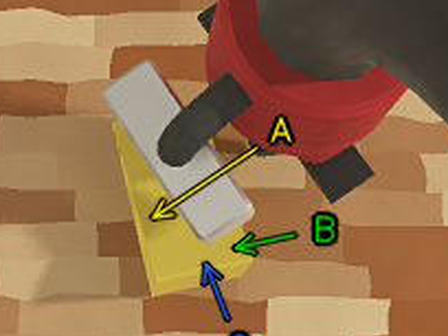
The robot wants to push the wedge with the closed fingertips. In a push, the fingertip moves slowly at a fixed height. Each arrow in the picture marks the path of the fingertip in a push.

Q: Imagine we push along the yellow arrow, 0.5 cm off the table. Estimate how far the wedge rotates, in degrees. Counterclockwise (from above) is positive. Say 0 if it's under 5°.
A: 37
